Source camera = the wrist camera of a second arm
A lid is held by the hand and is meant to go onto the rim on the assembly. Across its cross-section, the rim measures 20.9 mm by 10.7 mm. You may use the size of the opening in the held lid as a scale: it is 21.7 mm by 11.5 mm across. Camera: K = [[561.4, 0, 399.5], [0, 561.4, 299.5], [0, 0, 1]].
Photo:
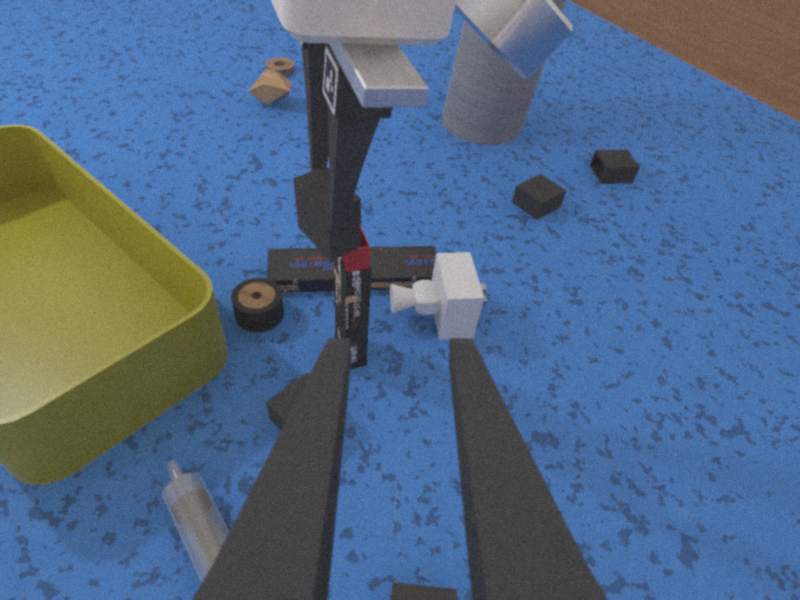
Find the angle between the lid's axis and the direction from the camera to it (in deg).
45
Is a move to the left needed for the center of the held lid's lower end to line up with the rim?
no
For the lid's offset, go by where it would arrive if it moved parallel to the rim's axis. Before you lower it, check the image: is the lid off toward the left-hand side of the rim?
Yes
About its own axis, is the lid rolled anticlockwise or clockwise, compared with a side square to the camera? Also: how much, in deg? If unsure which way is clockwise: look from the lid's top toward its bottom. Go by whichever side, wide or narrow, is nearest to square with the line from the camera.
32° anticlockwise
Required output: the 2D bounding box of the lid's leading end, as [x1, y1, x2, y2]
[298, 214, 360, 262]
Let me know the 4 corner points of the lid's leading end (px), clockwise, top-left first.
[298, 227], [327, 214], [360, 247], [330, 262]
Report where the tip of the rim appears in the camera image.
[352, 234]
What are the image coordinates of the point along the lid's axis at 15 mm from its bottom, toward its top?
[327, 213]
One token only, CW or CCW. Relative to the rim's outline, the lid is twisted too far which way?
CCW
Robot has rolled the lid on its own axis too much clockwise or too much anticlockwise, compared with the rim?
anticlockwise
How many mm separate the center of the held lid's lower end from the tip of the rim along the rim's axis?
1.3 mm
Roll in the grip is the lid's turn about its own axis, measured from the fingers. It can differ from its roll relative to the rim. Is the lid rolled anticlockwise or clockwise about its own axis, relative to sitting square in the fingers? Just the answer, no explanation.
anticlockwise
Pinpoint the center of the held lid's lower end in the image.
[329, 237]
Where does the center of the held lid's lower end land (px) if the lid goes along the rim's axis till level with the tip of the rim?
[329, 239]
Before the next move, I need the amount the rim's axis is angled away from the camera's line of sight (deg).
50
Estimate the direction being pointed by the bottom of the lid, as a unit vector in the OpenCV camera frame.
[-0.07, 0.62, 0.78]
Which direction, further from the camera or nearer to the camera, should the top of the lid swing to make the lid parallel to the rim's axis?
further
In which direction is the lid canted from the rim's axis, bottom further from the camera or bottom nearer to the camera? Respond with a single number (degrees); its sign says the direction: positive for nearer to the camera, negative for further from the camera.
-5
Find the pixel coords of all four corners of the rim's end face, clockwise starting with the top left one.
[336, 222], [357, 219], [370, 247], [347, 251]
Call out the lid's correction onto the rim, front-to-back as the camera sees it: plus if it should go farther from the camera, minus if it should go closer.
+3.8 mm
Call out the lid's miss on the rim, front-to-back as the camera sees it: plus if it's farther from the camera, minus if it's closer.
-3.8 mm
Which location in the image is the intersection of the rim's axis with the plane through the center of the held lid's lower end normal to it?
[352, 232]
